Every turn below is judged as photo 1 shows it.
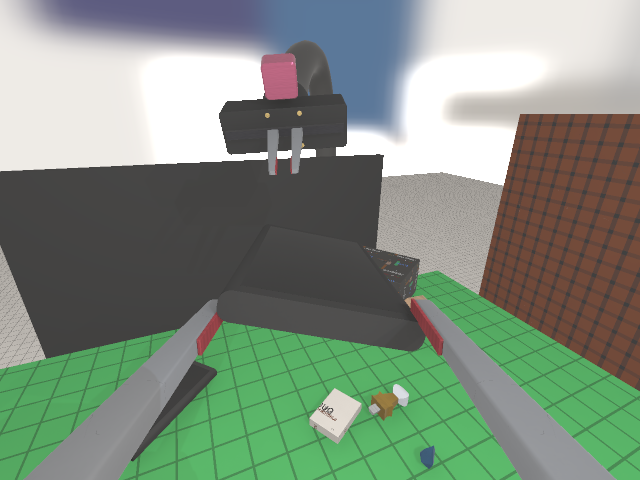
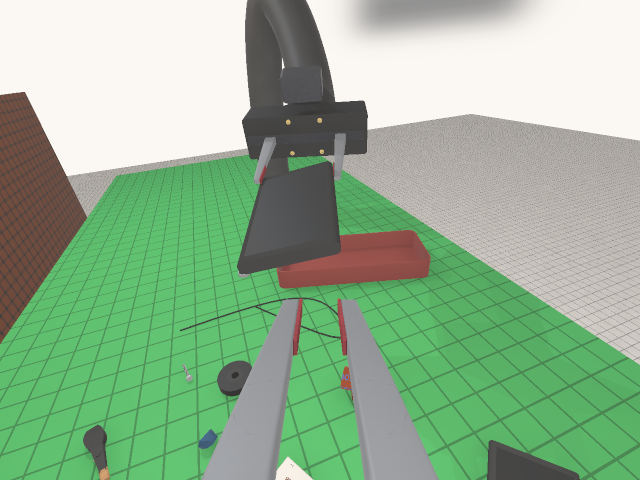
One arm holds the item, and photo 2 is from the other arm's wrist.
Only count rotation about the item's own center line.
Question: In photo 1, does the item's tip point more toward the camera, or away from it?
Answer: Away

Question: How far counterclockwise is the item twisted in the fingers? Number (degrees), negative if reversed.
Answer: -12

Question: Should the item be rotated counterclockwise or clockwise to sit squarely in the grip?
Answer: Counterclockwise
